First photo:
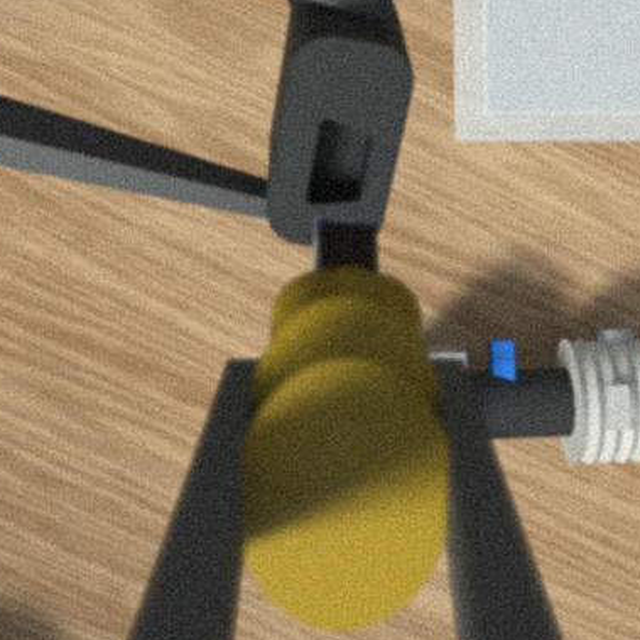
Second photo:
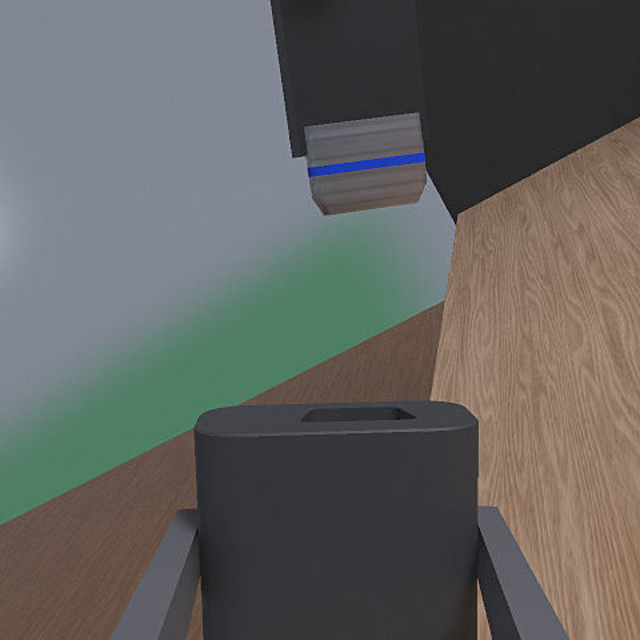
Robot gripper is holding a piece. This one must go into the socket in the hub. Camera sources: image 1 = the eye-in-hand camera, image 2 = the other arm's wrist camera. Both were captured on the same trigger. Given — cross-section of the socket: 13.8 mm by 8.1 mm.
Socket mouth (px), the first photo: (339, 165)
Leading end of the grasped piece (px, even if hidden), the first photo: (343, 258)
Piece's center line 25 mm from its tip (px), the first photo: (343, 347)
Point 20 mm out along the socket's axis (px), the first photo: (345, 231)
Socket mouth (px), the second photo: (356, 414)
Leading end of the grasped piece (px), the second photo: (366, 208)
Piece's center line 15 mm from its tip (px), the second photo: (350, 75)
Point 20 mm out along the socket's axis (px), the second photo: (354, 247)
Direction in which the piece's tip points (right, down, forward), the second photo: [0.13, 0.97, 0.23]
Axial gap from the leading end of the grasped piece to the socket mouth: 24.4 mm
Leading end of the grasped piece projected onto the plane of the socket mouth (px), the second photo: (369, 413)
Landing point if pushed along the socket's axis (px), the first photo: (337, 175)
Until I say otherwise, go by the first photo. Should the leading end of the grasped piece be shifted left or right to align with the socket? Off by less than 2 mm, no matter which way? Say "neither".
neither
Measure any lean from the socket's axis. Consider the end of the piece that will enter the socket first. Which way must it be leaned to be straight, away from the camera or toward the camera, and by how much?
Toward the camera, 7°
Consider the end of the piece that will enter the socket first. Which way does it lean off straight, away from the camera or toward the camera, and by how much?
Away from the camera, 7°
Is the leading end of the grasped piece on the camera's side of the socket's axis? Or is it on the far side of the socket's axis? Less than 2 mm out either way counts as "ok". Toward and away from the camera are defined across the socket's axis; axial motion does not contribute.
ok
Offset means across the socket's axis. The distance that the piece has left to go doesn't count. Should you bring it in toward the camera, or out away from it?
In toward the camera
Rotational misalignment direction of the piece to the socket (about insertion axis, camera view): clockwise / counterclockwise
counterclockwise
